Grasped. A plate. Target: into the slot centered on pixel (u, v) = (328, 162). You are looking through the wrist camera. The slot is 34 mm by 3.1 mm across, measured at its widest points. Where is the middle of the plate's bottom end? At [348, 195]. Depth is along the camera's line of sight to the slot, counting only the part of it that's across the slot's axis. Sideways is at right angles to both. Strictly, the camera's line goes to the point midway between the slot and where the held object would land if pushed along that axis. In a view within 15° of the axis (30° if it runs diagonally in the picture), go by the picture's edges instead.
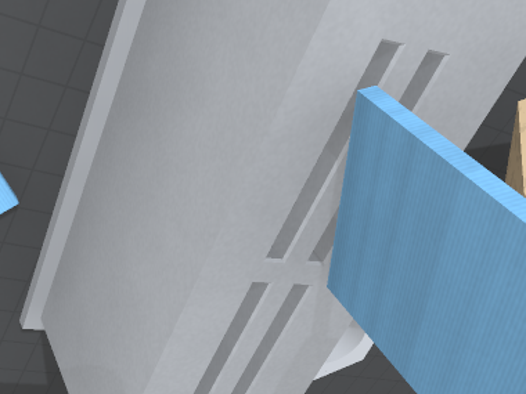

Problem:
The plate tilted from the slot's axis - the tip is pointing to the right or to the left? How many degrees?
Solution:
left, 1 degree

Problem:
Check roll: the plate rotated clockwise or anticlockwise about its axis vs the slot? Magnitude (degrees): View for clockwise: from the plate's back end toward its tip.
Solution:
anticlockwise, 23 degrees

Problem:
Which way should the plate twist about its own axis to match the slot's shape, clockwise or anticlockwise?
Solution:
clockwise

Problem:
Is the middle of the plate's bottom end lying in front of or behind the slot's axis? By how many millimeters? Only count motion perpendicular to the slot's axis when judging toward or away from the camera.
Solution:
behind, 6.0 mm

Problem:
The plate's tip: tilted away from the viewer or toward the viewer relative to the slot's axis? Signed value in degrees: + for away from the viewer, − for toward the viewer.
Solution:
1

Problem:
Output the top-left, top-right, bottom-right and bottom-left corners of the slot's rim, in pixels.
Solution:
[382, 42], [401, 46], [283, 260], [267, 259]

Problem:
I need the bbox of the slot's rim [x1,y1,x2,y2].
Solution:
[267, 42, 401, 260]

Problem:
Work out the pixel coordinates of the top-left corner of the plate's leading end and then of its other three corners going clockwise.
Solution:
[356, 89], [375, 84], [341, 281], [326, 286]

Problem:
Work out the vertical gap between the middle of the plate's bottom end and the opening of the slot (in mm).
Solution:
1.7 mm

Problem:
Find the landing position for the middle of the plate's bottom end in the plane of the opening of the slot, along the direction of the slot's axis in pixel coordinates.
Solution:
[341, 189]

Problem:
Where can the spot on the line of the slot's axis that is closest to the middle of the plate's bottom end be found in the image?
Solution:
[334, 169]

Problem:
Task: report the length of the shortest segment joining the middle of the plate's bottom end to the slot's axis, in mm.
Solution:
6.1 mm
